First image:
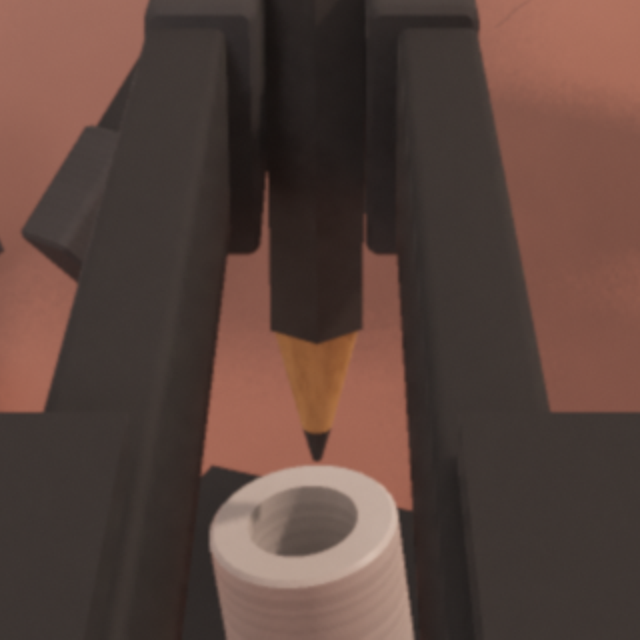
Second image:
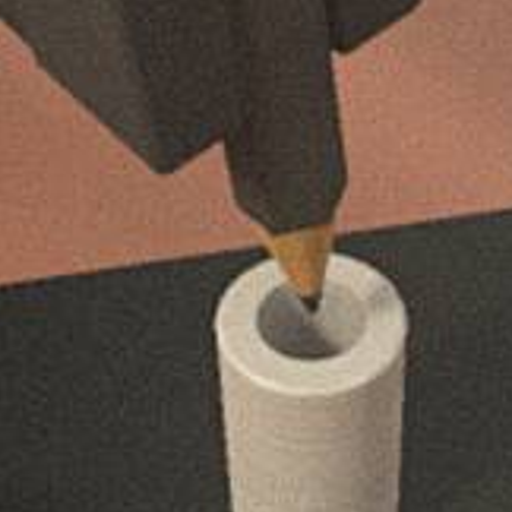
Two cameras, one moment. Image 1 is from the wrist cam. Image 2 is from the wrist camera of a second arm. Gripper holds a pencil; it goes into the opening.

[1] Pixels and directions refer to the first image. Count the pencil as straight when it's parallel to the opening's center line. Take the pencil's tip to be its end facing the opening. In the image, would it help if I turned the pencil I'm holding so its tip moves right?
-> Yes
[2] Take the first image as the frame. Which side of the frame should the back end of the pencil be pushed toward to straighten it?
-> Left
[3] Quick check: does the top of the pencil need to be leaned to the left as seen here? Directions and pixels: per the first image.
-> Yes.
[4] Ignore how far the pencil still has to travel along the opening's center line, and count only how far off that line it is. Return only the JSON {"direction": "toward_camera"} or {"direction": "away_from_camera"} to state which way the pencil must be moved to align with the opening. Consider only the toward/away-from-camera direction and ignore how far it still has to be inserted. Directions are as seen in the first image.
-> {"direction": "toward_camera"}
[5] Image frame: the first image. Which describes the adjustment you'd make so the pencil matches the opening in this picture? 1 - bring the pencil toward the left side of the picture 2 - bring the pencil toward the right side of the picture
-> 1
